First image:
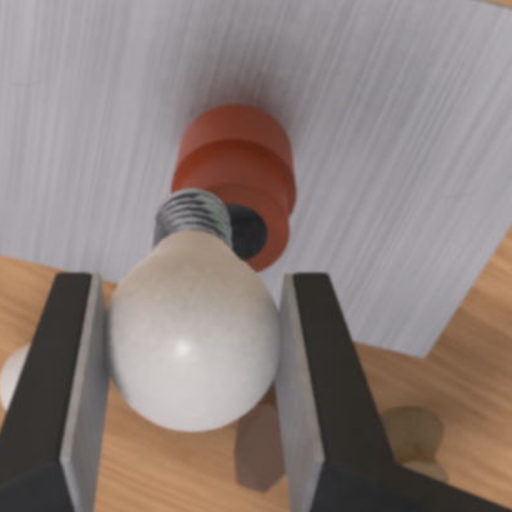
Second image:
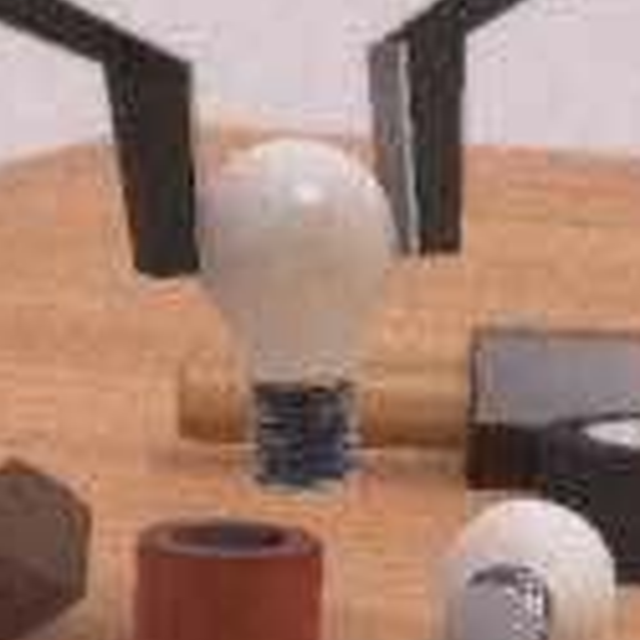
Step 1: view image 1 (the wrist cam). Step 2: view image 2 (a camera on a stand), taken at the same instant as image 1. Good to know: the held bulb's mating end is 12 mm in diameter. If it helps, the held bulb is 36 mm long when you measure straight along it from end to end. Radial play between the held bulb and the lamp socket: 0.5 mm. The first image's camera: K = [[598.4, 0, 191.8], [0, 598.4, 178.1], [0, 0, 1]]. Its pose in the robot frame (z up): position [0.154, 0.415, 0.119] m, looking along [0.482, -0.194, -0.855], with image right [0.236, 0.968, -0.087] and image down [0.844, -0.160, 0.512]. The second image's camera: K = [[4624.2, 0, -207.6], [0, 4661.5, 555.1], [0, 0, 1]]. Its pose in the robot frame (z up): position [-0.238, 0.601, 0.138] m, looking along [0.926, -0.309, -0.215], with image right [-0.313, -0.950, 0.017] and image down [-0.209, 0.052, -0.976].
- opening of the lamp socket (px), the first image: (231, 234)
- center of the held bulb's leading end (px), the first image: (192, 218)
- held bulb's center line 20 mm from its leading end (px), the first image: (192, 303)
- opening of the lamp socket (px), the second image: (230, 537)
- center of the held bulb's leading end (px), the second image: (304, 481)
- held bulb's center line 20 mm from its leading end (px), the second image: (296, 296)
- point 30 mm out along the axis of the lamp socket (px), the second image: (240, 262)
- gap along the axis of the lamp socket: 0.79 cm
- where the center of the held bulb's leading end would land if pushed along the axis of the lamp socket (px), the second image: (301, 553)
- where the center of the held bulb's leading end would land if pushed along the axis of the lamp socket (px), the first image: (196, 192)
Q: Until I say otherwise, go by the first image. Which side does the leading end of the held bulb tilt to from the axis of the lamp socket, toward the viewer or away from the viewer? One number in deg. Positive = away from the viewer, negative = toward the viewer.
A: 1
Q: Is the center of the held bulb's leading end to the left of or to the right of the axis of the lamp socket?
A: left
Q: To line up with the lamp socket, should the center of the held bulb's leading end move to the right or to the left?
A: right
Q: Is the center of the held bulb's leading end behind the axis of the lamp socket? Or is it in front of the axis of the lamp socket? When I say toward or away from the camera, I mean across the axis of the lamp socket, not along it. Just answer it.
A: in front
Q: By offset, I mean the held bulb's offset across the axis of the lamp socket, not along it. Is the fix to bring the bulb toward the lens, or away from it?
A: Away from the lens, 8.0 mm.
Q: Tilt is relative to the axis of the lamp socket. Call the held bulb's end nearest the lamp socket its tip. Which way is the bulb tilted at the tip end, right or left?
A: Left
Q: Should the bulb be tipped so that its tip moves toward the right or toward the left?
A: Its tip should move toward the right.
